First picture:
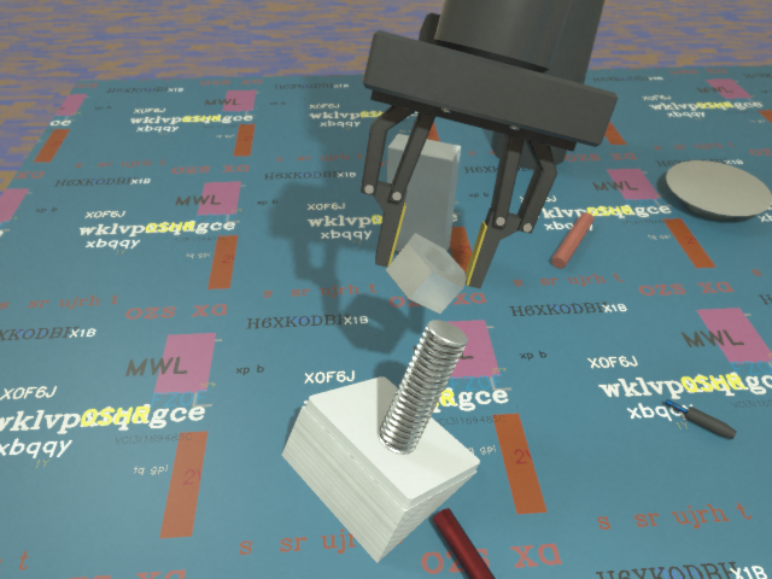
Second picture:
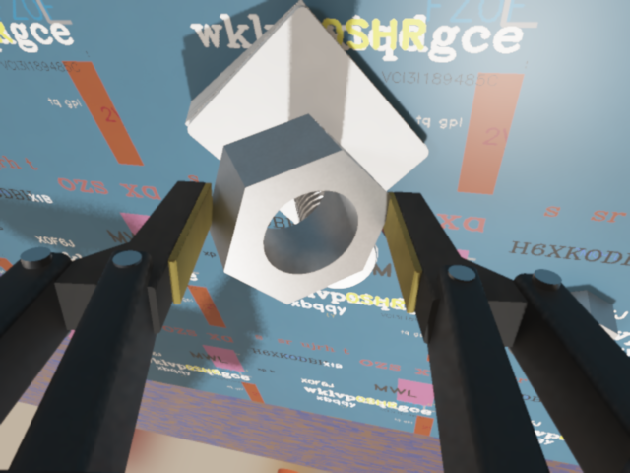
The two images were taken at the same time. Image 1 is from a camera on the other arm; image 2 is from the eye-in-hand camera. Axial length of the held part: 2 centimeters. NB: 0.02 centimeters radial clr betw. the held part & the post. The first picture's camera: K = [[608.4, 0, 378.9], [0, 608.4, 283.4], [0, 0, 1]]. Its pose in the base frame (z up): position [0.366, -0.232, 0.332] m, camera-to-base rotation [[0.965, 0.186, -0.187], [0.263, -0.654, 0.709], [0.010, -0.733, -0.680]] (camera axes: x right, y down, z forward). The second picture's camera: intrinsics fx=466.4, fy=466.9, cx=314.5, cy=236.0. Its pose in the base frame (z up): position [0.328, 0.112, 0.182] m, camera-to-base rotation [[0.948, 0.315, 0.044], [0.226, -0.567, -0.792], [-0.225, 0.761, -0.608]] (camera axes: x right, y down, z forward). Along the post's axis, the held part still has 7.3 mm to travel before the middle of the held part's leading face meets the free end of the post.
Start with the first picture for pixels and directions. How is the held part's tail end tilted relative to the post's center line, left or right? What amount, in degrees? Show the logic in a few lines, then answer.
Leading end at [416, 285]
20 mm back along its center line: [438, 260]
If it were straight, that would be at [429, 254]
The difference has a component of 9.8 px right
At about 1.81 px/mm, that's 9.8 / 1.81 = 5.4 mm
Its tail end leans asin(5.4 / 20) = 16° that way, so its leading end points left
Final answer: Right, 16 degrees
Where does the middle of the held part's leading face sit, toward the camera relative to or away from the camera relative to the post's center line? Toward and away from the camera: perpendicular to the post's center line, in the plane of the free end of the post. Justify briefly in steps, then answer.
The first picture: leading end at [416, 285], post at [448, 331]
The second picture: leading end at [284, 191], post at [342, 261]
Let g be the gap along the axis, d the offset away from the first picture's camera, and s the offset to the right in the first picture
s ≈ -26.1 mm
In the first picture it looks 15.4 mm out along the axis: 0.92 g + 0.4 d + 0.02 s = 15.4
In the second picture it looks -22.5 mm out along the axis: 0.6 g - 0.67 d + 0.43 s = -22.5
Solving: g = 7.2 mm, d = 23.3 mm
Final answer: Away
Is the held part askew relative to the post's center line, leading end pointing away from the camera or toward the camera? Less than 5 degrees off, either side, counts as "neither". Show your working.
Leading end at [416, 285]
20 mm back along its center line: [438, 260]
If it were straight, that would be at [429, 254]
The difference has a component of 0.2 px toward the camera
At about 0.55 px/mm, that's 0.2 / 0.55 = 0.4 mm
Its tail end leans asin(0.4 / 20) = 1° that way, so its leading end points away from the camera
Final answer: neither
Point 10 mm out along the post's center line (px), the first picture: [455, 315]
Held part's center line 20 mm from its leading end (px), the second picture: [311, 233]
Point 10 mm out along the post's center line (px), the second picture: [348, 280]
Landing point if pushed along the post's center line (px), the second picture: [282, 179]
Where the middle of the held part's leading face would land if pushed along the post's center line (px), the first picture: [411, 296]
